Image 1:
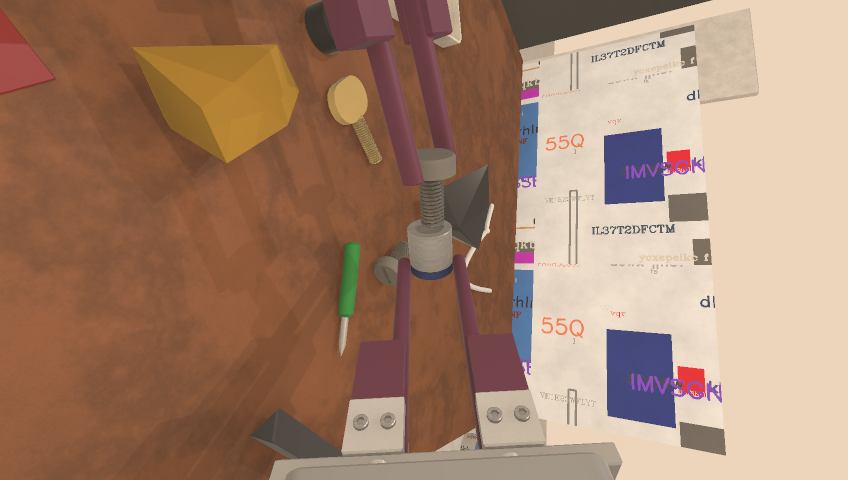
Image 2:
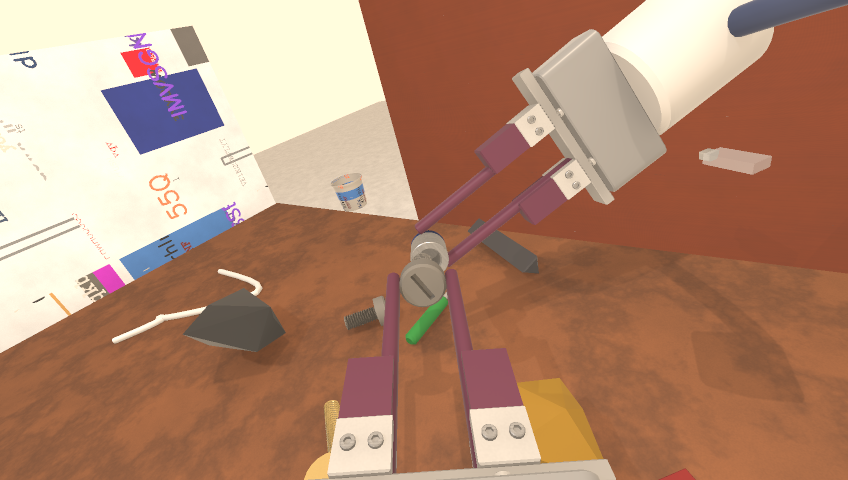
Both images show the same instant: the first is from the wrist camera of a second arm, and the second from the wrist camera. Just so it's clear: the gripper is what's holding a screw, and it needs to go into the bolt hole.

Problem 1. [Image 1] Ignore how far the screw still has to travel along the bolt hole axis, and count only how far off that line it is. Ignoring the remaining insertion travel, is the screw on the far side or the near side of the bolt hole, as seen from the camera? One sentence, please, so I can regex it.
It is on the far side.
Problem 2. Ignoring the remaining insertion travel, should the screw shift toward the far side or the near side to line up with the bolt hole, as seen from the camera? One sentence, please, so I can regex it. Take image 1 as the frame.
It should shift toward the near side.
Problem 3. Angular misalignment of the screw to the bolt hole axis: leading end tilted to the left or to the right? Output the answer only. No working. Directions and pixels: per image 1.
left
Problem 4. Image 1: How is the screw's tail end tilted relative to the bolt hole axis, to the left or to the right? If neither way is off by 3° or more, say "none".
none
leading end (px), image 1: (432, 222)
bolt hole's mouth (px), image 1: (429, 227)
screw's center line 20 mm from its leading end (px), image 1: (431, 184)
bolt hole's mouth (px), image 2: (429, 260)
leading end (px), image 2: (422, 262)
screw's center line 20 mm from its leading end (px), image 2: (422, 275)
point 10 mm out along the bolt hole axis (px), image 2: (430, 266)
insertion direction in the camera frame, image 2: [-0.03, -0.30, 0.95]
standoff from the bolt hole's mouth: 0.3 mm
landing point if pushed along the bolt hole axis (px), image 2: (422, 262)
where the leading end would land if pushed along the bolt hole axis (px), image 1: (432, 223)
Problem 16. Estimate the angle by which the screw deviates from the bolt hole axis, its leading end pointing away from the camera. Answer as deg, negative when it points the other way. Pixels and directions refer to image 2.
+1
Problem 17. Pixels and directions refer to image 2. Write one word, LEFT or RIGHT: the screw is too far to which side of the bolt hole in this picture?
LEFT
